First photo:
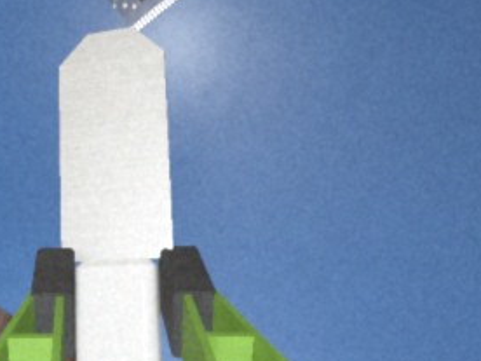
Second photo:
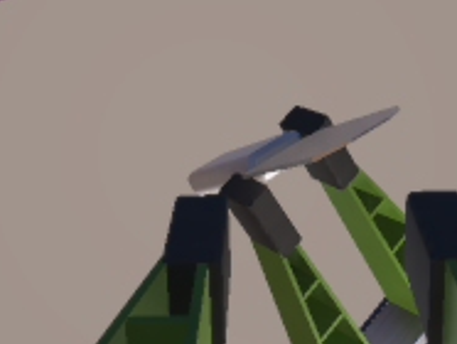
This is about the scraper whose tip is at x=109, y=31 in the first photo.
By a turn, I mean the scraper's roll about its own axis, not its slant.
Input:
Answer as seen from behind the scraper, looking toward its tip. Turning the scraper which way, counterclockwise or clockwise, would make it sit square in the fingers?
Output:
Clockwise
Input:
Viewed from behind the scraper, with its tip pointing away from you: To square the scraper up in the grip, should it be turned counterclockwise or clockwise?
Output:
Clockwise
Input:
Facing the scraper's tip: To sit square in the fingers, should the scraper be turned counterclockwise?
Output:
Yes
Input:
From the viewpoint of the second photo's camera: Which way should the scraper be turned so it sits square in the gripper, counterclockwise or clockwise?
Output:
Counterclockwise
